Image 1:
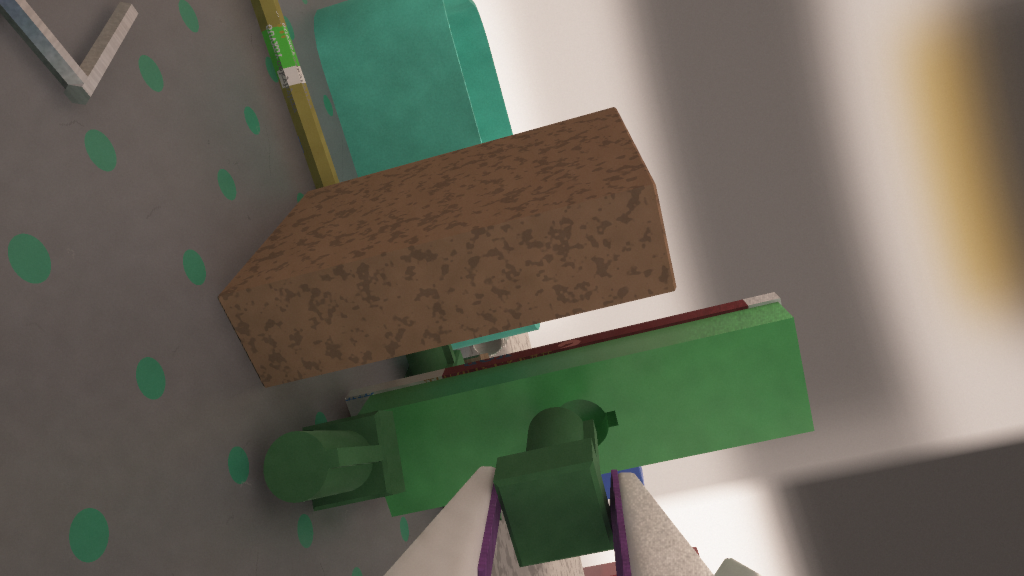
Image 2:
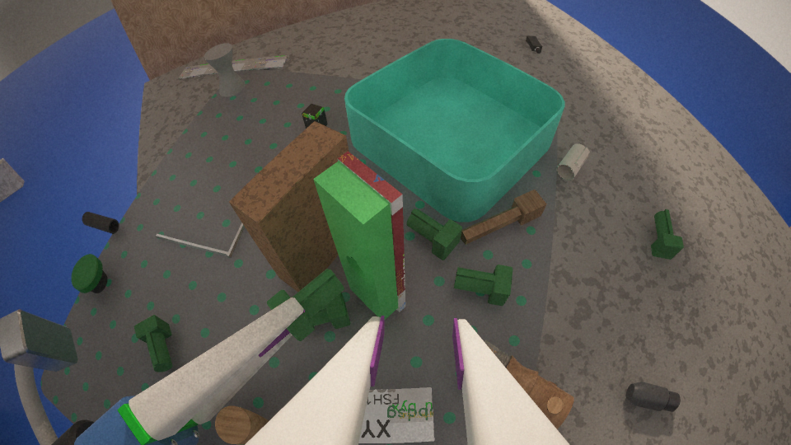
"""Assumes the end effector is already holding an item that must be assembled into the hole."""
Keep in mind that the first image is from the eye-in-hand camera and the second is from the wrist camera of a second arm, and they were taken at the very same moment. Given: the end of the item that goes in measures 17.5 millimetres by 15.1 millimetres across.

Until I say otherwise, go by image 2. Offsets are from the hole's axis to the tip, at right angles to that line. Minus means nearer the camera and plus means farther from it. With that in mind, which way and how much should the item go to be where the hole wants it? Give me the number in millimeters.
-6.6 mm
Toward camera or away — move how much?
6.6 mm toward the camera.
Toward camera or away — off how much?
6.6 mm away from the camera.
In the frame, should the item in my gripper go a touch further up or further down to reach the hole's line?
down
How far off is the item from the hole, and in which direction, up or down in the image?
2.2 mm up
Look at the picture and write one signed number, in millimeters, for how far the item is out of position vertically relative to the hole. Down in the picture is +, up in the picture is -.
-2.2 mm
